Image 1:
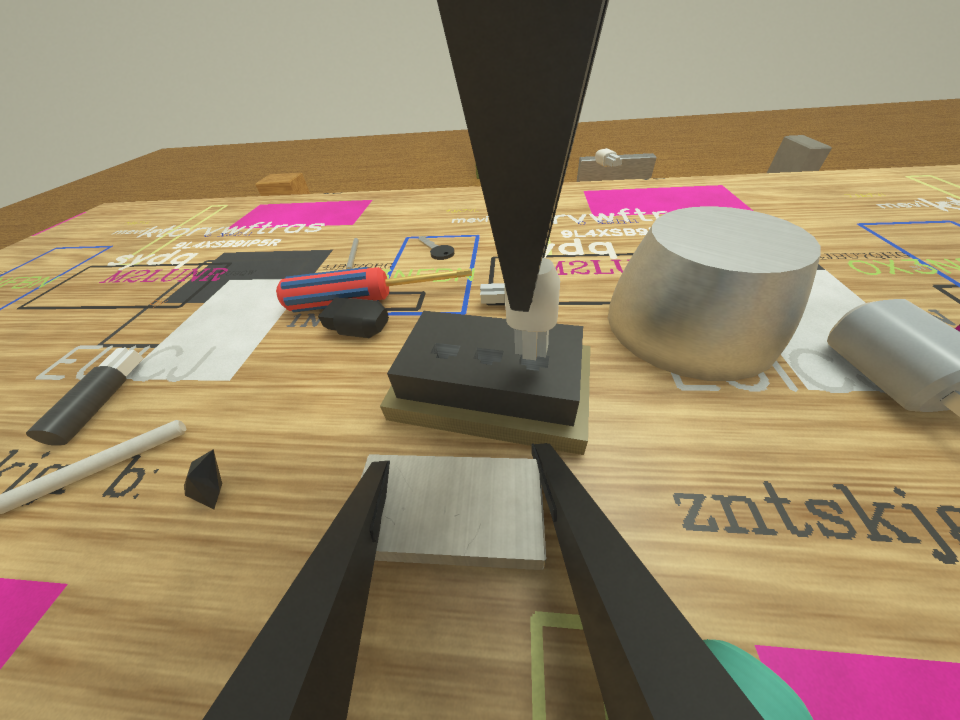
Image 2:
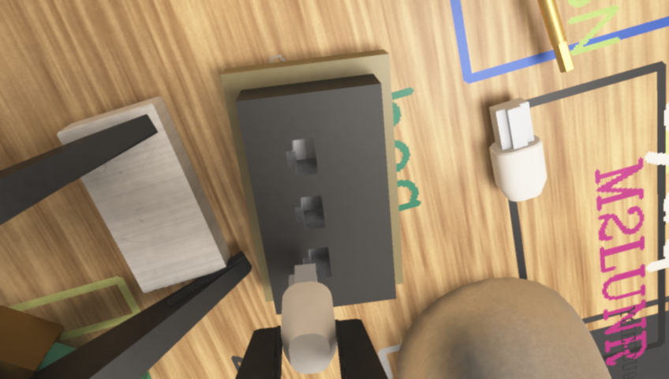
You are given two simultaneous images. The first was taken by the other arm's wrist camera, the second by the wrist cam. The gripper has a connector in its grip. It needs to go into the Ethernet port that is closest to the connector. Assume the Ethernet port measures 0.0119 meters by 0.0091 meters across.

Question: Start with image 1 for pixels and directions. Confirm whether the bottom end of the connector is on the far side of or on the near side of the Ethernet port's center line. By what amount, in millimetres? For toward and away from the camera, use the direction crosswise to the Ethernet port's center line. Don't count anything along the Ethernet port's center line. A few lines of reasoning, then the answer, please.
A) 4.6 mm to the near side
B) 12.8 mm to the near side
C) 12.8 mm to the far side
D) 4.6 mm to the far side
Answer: Image 1: tip at [531, 350], Ethernet port at [534, 360]
Image 2: tip at [306, 279], Ethernet port at [320, 263]
Let g be the gap along the axis, d the offset away from image 1's camera, and s the offset to the right in image 1
s ≈ -1.2 mm
In image 1 it looks 3.8 mm out along the axis: 0.7 g + 0.71 d = 3.8
In image 2 it looks -4.7 mm across the axis (right is positive): 0.99 d + 0.14 s = -4.7
Solving: g = 10.1 mm, d = -4.6 mm
Final answer: A

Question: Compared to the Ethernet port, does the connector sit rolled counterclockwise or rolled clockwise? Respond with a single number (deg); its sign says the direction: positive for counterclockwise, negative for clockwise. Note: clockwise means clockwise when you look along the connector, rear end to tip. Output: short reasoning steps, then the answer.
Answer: Across its tip, its midline runs from [516, 348] to [546, 351]
Matched to the Ethernet port, that would run from [516, 348] to [547, 351]
So it's rolled about 2° clockwise
Final answer: -2
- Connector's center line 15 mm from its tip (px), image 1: [531, 319]
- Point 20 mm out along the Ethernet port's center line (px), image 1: [536, 322]
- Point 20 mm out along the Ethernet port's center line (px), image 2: [322, 298]
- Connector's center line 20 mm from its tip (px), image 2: [308, 316]
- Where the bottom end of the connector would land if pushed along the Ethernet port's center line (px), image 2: [306, 263]
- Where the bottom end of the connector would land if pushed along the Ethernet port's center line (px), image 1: [530, 368]

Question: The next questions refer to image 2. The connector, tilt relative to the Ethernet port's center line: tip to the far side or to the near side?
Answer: Far side

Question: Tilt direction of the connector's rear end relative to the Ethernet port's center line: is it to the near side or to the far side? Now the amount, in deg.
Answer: 2° to the near side
